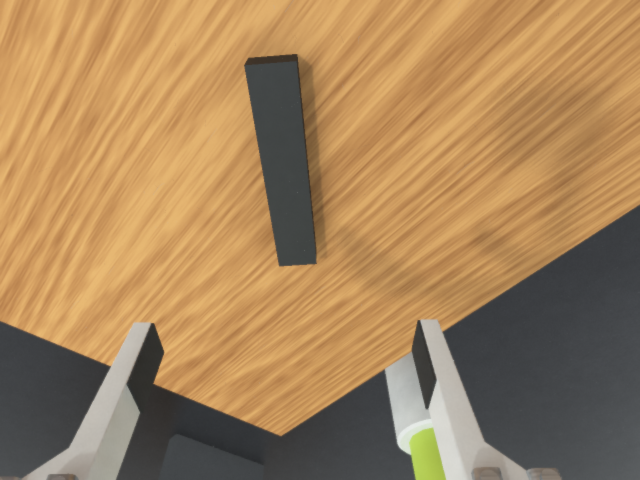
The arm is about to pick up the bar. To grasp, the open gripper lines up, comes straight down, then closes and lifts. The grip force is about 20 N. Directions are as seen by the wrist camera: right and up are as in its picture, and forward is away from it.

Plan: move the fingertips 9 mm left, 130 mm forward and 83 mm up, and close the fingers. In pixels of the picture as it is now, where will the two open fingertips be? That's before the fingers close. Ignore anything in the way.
(220, 170) and (356, 169)

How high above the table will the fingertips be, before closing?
10 mm

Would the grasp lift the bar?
Yes.

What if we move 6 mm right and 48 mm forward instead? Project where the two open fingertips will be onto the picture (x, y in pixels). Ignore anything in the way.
(210, 313) and (403, 312)

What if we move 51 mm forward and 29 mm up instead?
(200, 254) and (390, 252)

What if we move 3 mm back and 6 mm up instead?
(156, 322) and (415, 319)

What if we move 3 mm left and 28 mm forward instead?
(177, 322) and (391, 319)

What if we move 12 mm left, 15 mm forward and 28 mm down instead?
(145, 397) and (376, 394)

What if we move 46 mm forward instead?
(198, 314) and (392, 312)

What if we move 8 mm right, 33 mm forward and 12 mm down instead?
(206, 347) and (414, 345)

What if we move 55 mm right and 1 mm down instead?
(309, 341) and (562, 338)
